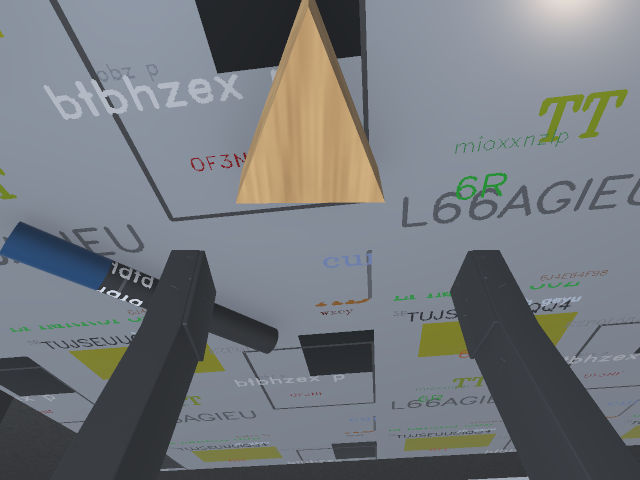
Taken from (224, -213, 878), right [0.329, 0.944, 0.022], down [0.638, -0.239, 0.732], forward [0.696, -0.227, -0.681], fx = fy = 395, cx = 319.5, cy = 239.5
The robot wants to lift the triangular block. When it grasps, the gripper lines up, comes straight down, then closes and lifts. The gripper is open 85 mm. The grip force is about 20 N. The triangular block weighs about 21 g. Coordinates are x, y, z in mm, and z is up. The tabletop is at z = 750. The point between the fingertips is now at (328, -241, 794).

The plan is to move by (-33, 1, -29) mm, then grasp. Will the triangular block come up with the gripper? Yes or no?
Yes
